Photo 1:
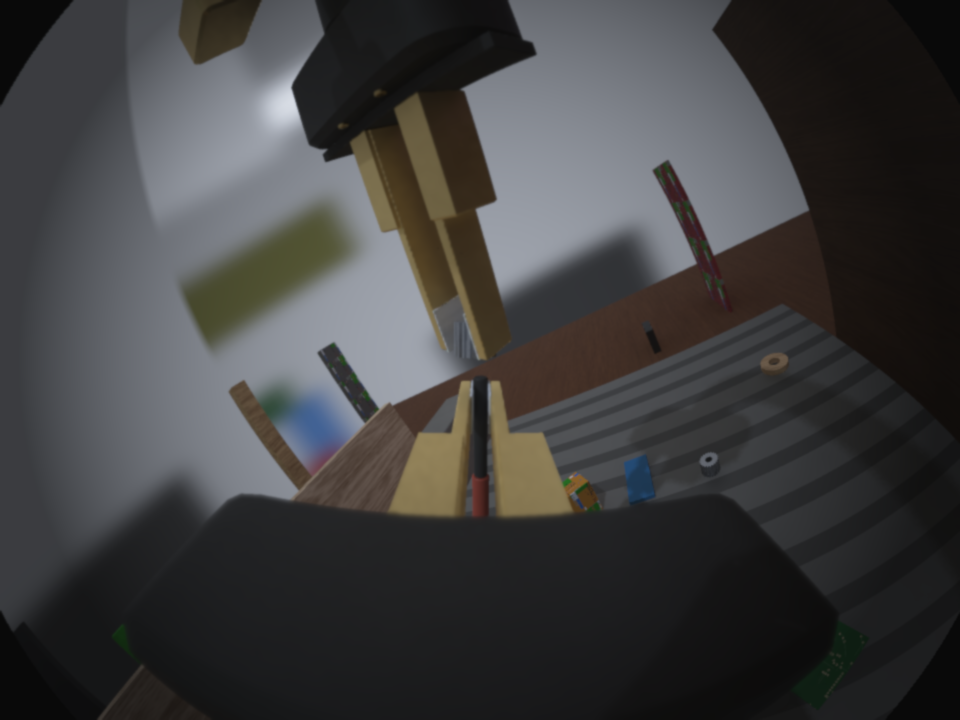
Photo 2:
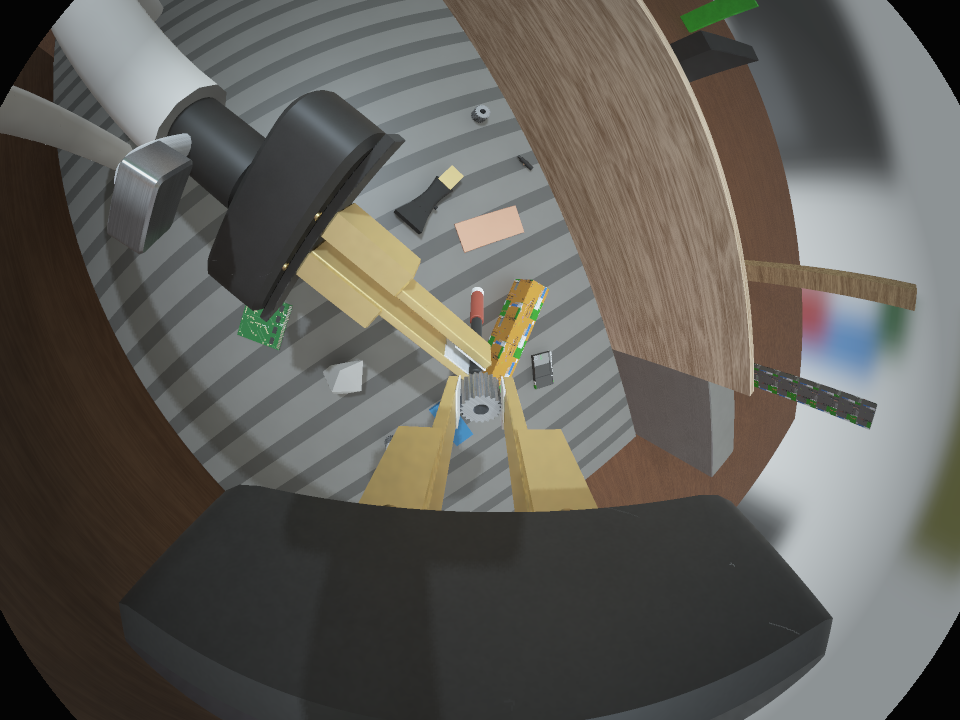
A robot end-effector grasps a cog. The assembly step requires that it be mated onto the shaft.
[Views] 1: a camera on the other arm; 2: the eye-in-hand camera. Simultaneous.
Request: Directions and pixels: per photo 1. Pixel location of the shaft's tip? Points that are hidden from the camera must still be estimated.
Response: (480, 377)

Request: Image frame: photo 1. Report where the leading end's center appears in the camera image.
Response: (475, 355)

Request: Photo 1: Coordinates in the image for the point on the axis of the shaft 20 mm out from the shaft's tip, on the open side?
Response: (480, 340)

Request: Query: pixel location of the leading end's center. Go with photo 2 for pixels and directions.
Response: (479, 385)

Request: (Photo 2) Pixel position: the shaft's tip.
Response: (475, 374)

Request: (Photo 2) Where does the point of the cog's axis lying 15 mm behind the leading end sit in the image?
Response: (480, 406)

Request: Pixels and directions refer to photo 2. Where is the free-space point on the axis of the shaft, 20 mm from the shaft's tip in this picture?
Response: (475, 398)

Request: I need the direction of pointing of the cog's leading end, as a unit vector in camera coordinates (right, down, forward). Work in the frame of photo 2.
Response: [-0.06, -0.66, 0.75]

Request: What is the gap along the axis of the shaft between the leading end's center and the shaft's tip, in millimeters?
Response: 12 mm

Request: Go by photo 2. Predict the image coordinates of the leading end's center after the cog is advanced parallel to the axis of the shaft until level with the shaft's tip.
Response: (479, 372)

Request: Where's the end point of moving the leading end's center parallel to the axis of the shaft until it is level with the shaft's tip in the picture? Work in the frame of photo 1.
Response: (475, 377)

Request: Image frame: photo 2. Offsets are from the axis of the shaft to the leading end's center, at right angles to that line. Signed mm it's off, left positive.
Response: -2 mm

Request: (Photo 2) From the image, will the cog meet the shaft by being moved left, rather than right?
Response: Yes

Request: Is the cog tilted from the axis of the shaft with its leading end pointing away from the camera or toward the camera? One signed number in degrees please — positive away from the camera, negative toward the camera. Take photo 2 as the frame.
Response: -4.4

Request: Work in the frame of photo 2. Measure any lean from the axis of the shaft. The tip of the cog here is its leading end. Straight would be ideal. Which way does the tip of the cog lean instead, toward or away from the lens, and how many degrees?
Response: Toward the lens, 4.4°

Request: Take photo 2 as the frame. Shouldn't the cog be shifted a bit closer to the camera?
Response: No

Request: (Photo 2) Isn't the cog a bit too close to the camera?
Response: Yes

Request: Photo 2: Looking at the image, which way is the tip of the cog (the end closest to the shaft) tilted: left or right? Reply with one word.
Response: left

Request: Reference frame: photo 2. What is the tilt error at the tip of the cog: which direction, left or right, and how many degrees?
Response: Left, 3.3°

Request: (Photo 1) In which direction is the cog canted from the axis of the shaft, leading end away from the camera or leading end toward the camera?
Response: Toward
